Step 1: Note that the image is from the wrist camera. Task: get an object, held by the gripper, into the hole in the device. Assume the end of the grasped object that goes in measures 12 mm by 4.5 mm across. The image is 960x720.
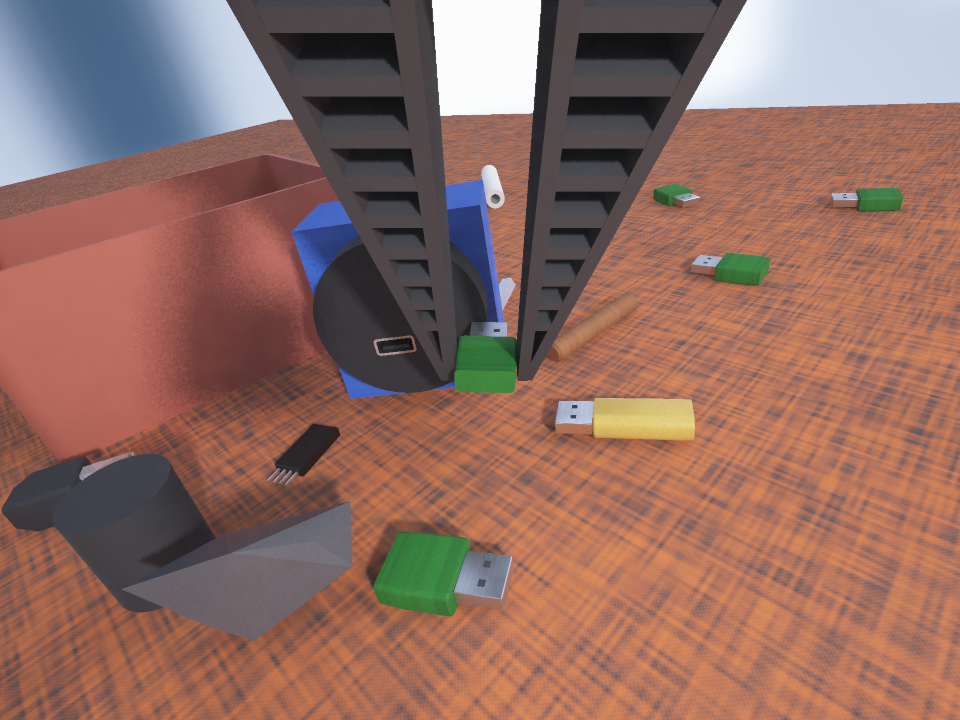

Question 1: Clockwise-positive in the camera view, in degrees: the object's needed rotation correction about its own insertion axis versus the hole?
-9°
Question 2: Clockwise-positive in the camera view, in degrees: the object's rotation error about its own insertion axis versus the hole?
9°
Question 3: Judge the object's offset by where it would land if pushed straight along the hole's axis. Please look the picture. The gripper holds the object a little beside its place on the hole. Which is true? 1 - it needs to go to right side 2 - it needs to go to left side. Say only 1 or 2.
2
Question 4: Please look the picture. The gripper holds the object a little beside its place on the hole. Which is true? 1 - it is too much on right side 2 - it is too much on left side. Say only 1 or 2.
1
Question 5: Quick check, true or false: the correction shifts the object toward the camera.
False
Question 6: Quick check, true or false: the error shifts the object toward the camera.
True
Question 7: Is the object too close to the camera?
Yes.
